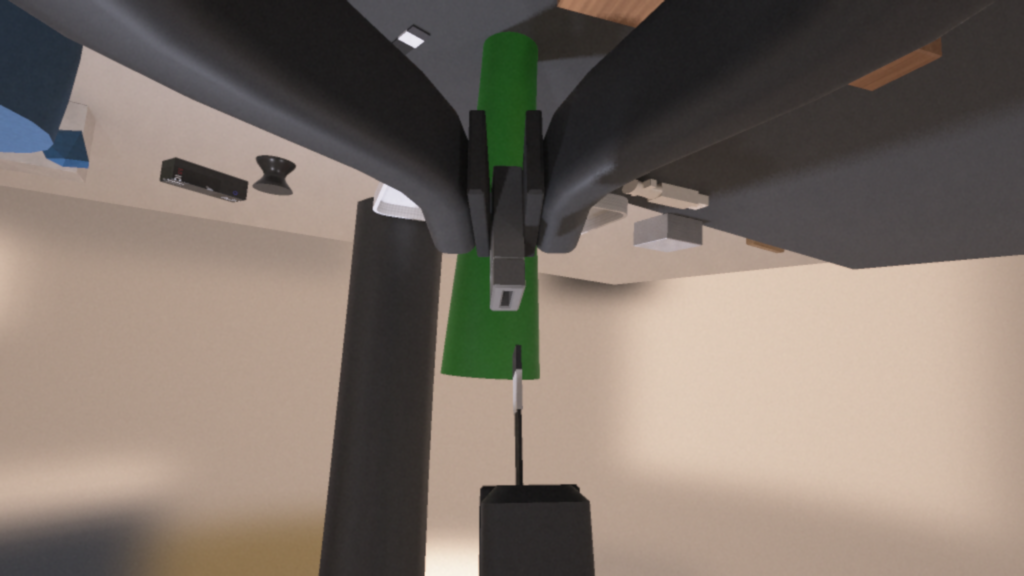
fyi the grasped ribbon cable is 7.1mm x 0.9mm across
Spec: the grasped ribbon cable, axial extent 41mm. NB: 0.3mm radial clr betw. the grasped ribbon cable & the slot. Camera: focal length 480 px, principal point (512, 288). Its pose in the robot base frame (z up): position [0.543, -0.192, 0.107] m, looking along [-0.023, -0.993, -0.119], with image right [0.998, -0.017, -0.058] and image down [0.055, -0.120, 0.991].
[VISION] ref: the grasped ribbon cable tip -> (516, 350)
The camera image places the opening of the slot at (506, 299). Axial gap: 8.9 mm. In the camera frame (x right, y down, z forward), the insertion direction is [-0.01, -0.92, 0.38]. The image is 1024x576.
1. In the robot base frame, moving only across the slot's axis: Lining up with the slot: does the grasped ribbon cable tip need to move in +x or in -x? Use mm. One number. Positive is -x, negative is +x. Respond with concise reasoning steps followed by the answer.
Move right ≈ -1.6 mm, along [1.00, -0.02, -0.07]
Move away from the camera ≈ -0.3 mm, along [0.00, -0.96, 0.27]
x: -1.6 × 1.0 + -0.3 × 0.0 = -1.6 mm
Final answer: 1.6
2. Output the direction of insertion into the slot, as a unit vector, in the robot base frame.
[-0.07, -0.27, -0.96]
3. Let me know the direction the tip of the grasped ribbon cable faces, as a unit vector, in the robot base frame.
[-0.07, -0.27, -0.96]
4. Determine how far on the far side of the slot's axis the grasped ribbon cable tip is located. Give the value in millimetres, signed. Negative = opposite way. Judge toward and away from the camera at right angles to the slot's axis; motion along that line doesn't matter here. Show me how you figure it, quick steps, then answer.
Tip at (516, 350), slot at (506, 299)
Gap along the axis ≈ 8.9 mm
Pushed straight in, it lands at (515, 300)
Its miss has a component of 0.7 px away from the camera
Scale that way ≈ 2.08 px/mm
Offset = 0.7 / 2.08 = 0.3 mm
Final answer: 0.3
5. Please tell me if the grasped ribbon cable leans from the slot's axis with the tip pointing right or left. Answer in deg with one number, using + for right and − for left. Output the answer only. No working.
0
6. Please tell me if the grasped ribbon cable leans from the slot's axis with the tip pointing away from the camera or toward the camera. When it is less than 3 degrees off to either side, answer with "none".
none
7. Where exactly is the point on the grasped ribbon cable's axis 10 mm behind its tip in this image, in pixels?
(517, 412)
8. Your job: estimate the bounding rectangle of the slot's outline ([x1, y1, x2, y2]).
[500, 291, 513, 307]
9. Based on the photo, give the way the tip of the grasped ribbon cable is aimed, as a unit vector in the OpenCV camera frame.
[-0.01, -0.92, 0.38]
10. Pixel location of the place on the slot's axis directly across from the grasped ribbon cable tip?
(507, 350)
